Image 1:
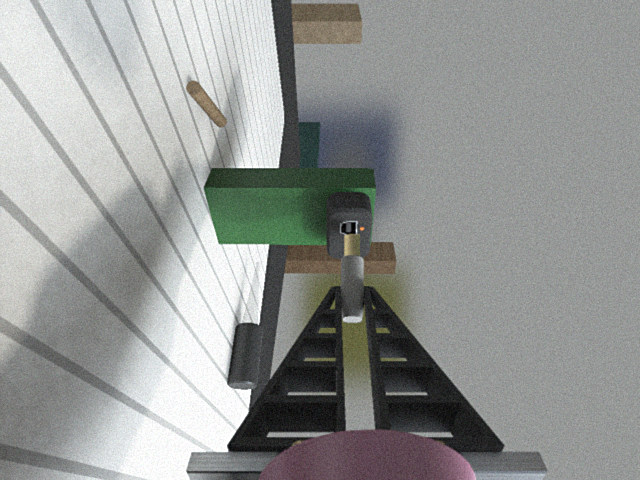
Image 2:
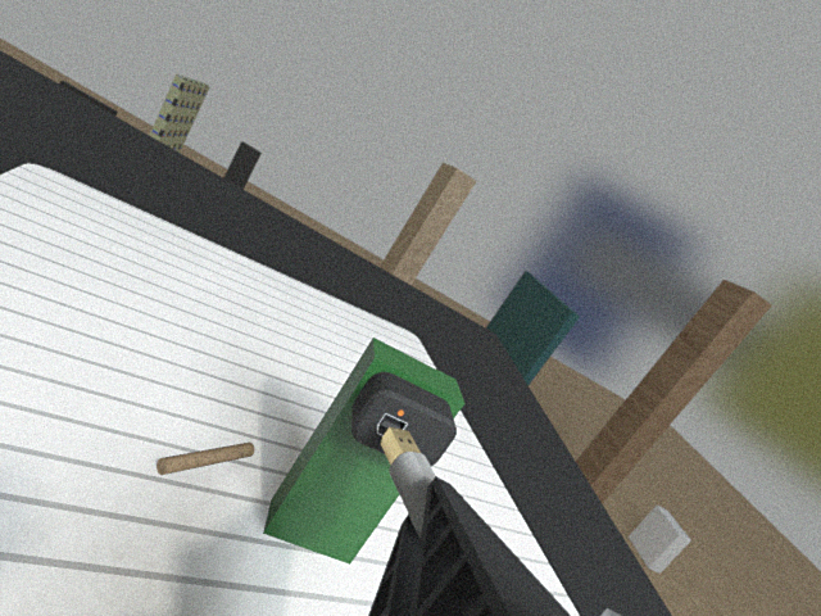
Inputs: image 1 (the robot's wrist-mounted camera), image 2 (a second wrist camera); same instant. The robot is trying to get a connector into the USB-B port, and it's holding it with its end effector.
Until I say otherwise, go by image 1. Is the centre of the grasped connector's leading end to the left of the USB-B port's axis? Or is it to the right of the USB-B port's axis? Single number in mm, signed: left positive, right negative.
-1.4

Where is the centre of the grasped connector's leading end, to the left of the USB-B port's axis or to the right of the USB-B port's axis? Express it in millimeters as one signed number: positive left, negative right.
-1.4

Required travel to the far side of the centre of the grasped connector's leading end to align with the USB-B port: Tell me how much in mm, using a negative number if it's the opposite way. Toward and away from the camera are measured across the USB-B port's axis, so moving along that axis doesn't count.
0.3

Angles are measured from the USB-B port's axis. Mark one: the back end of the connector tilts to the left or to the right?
left

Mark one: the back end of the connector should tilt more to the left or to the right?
right

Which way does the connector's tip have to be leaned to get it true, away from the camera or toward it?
Away

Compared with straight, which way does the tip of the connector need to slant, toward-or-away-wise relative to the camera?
Away from the camera
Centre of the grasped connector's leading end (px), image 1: (351, 237)
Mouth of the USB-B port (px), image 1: (348, 228)
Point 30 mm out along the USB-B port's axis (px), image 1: (350, 271)
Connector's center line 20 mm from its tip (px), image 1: (352, 275)
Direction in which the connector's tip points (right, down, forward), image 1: [0.02, -0.90, 0.44]
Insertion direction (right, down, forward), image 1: [0.01, -0.68, 0.73]
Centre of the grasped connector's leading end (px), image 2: (393, 436)
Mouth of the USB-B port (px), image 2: (390, 427)
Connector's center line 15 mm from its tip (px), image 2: (410, 471)
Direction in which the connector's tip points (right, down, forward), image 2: [-0.40, -0.51, 0.76]
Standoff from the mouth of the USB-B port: 7.6 mm
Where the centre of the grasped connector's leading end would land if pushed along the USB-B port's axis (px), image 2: (391, 423)
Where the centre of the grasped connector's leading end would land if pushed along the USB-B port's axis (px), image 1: (351, 227)

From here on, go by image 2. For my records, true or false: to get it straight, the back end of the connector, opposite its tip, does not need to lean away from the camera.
True

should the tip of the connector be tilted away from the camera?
yes
